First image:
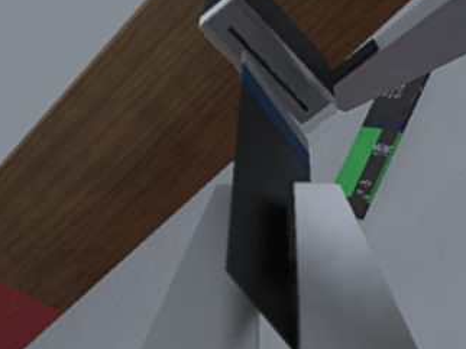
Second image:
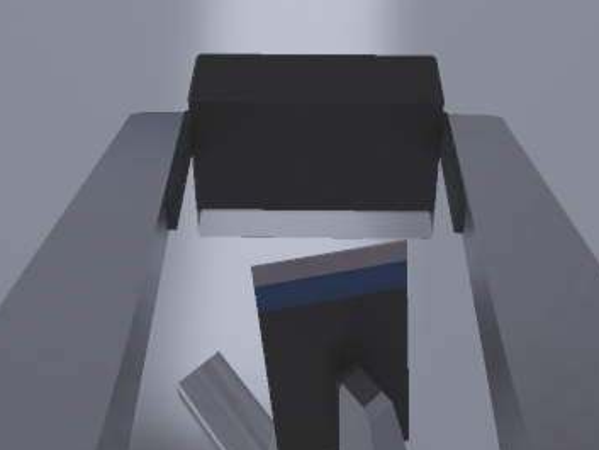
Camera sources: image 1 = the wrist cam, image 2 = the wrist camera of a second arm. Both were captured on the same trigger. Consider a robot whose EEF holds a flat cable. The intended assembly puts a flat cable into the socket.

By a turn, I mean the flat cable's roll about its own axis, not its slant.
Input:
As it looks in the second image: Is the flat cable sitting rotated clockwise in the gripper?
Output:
yes
